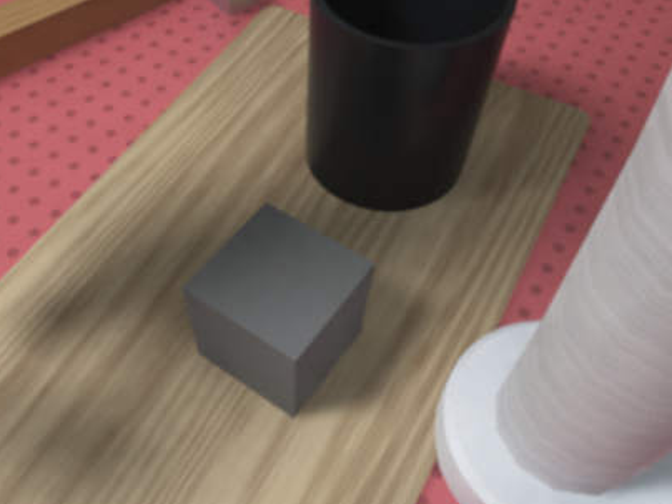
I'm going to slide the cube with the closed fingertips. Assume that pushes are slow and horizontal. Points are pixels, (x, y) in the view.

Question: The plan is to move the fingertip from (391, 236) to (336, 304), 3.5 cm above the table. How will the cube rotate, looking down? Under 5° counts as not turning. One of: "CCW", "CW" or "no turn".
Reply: CW
